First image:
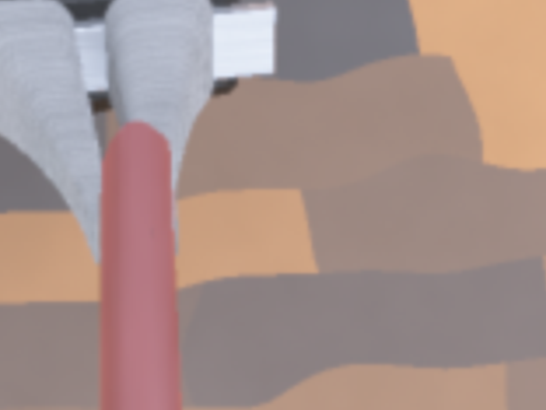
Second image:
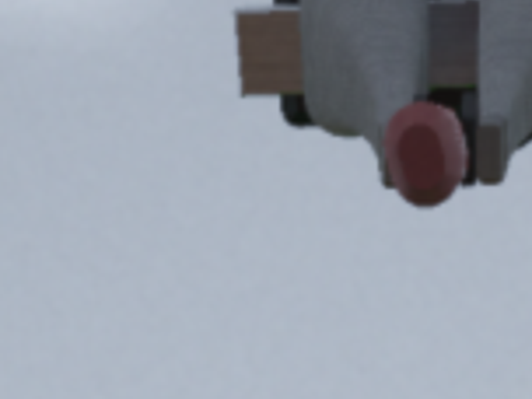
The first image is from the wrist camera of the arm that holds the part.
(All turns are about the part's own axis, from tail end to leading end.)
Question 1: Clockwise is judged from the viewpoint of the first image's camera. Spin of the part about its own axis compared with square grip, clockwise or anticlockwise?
clockwise
